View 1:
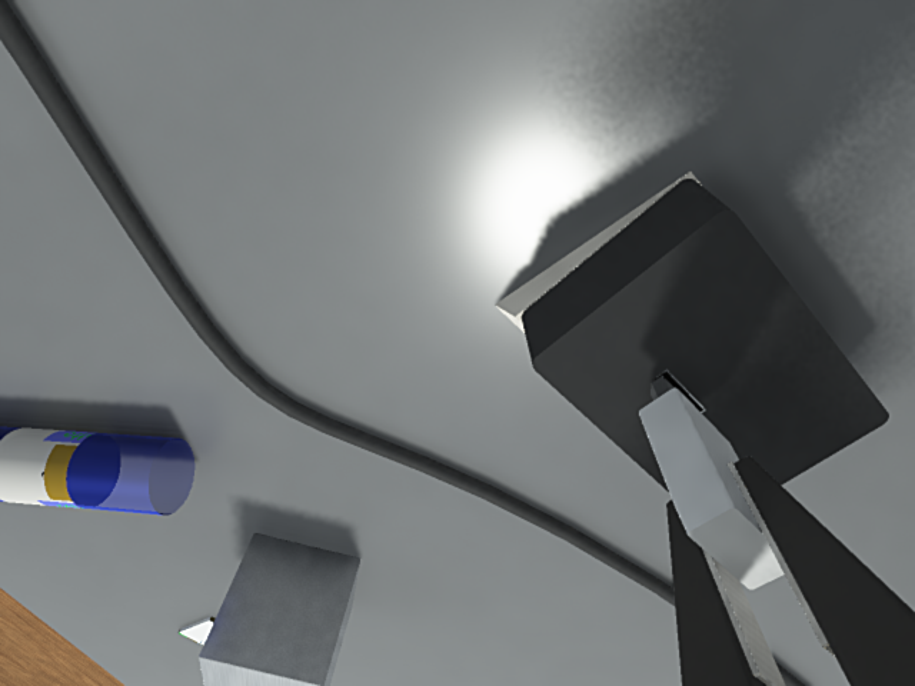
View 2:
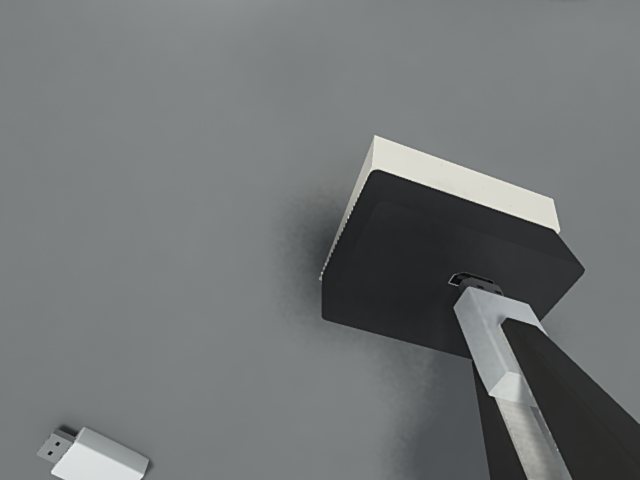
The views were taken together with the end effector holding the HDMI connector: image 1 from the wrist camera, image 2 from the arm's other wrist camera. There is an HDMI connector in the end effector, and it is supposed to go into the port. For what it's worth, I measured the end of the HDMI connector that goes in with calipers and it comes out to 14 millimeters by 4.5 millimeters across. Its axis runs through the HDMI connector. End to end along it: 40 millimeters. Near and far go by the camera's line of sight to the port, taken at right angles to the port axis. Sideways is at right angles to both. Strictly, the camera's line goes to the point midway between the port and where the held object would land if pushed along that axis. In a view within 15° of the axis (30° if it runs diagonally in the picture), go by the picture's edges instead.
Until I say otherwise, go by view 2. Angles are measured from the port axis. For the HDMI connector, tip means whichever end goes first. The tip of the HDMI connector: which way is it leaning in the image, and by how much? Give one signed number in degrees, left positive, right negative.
2°
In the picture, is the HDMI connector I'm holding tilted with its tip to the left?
Yes
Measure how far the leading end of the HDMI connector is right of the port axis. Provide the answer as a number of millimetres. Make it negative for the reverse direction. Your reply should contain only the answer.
2
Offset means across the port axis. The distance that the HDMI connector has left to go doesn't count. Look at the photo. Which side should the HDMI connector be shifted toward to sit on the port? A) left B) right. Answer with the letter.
A
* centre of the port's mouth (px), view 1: (675, 397)
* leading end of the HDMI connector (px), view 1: (671, 399)
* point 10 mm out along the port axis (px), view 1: (691, 426)
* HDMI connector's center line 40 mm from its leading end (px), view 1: (742, 550)
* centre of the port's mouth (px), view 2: (473, 282)
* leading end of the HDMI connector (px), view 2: (481, 286)
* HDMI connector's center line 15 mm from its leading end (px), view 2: (497, 319)
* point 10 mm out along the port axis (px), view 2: (483, 304)
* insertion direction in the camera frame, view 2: [0.01, -0.57, 0.82]
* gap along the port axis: 2 mm
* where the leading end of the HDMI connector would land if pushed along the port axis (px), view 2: (479, 282)
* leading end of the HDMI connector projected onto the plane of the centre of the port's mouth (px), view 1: (668, 395)
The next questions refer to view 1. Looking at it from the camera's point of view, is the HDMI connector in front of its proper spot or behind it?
front
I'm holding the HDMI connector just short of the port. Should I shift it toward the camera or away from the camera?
I should shift it away from the camera.
